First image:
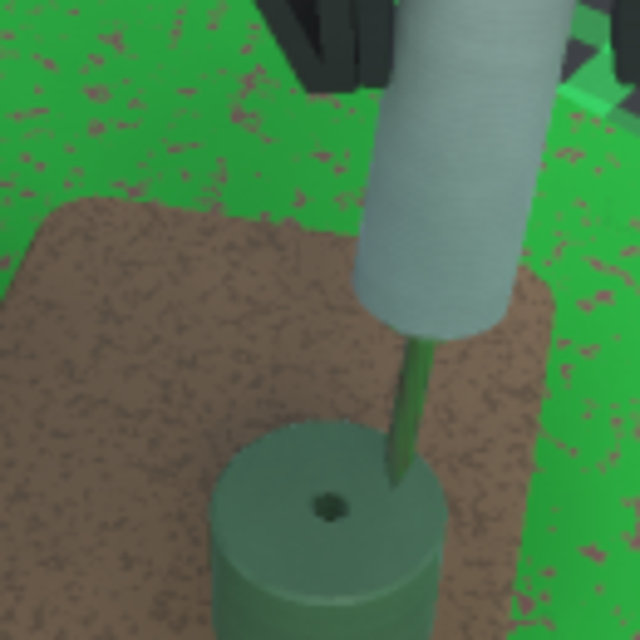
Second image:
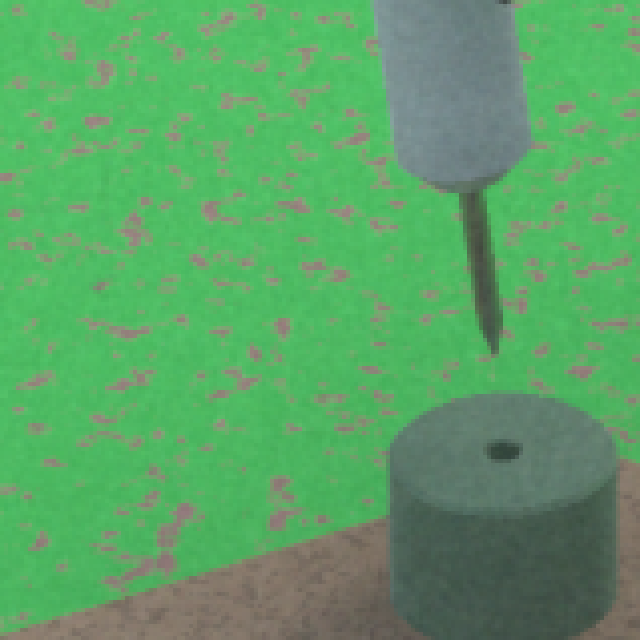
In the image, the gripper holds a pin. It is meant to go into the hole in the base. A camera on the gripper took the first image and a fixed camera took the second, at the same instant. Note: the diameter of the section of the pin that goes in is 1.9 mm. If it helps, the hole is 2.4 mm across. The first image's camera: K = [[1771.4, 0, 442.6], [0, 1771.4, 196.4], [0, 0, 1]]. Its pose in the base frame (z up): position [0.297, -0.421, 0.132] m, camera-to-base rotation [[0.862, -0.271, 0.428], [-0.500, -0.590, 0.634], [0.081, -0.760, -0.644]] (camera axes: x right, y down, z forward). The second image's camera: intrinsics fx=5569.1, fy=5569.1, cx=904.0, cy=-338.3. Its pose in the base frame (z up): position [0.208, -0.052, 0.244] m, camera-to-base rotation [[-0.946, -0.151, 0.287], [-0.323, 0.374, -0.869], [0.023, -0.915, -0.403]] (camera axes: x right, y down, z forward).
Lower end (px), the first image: (392, 489)
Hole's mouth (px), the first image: (329, 504)
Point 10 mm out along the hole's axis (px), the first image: (335, 401)
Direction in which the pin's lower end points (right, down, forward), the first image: [-0.15, 0.81, 0.56]
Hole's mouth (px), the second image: (503, 449)
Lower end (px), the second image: (495, 356)
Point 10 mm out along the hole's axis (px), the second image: (502, 323)
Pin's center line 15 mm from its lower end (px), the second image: (467, 166)
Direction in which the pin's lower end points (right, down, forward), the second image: [0.10, 0.91, 0.41]
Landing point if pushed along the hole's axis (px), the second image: (495, 414)
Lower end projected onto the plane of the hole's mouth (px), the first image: (388, 536)
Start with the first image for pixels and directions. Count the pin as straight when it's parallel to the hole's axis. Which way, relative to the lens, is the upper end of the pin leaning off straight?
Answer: Away from the lens
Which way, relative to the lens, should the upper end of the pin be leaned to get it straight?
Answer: Toward the lens
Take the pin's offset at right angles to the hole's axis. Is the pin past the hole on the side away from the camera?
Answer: No
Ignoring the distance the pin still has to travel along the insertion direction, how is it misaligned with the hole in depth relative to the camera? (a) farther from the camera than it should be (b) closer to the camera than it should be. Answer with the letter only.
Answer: b
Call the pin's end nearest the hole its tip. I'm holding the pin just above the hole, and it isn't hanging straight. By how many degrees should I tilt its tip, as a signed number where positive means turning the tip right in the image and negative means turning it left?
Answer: 4°
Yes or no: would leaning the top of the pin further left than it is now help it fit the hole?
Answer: yes
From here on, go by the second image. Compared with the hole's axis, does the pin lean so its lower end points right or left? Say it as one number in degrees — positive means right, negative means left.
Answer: 7
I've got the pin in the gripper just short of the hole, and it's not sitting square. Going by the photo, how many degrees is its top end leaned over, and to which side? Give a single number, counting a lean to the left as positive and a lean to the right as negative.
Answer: 7°
